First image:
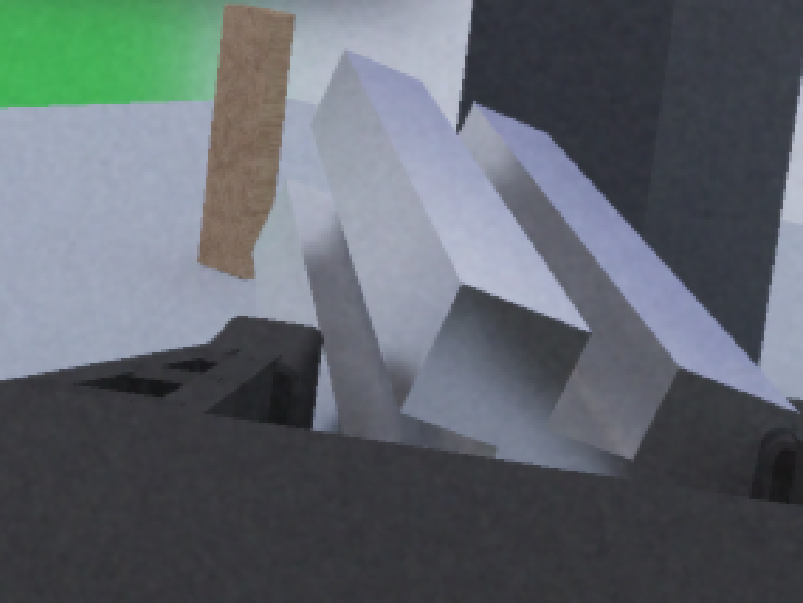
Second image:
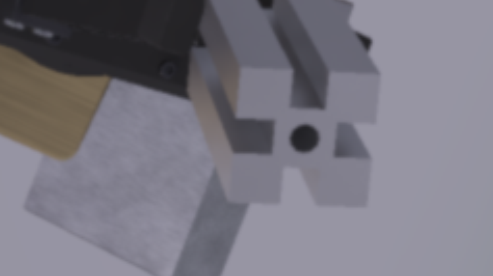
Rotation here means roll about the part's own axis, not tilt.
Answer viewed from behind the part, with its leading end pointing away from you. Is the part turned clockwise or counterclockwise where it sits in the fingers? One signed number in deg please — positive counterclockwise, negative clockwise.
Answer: -18
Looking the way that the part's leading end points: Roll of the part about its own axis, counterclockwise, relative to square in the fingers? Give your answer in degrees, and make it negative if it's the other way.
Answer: -18
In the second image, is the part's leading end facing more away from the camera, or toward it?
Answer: Toward
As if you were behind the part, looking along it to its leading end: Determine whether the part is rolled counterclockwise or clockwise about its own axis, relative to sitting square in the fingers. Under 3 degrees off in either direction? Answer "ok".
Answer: Clockwise
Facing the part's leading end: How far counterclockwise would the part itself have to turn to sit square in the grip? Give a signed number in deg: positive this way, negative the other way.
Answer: -18
